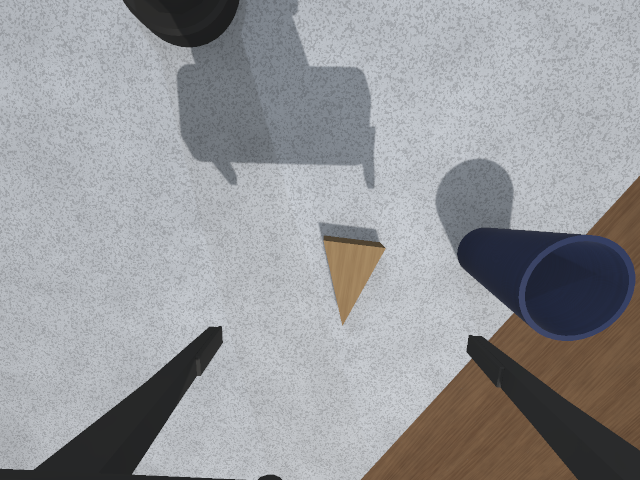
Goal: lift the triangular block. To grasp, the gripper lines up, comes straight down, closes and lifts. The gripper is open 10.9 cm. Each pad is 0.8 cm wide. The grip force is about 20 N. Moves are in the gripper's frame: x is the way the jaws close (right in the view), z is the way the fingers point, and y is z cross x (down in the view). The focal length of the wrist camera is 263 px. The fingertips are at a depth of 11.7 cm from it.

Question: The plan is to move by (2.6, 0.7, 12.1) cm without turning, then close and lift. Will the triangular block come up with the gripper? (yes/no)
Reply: yes

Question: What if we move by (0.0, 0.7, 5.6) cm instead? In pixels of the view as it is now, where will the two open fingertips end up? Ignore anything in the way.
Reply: (255, 297) and (420, 303)

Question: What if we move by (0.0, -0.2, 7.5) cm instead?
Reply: (262, 275) and (412, 280)

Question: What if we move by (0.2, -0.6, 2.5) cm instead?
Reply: (242, 298) and (446, 305)

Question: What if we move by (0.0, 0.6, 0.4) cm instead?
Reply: (226, 340) and (460, 349)

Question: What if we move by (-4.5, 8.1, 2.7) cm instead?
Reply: (172, 428) and (350, 435)

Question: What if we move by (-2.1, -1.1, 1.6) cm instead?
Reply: (191, 295) and (410, 302)

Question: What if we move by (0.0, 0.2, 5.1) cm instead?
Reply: (253, 293) and (424, 298)
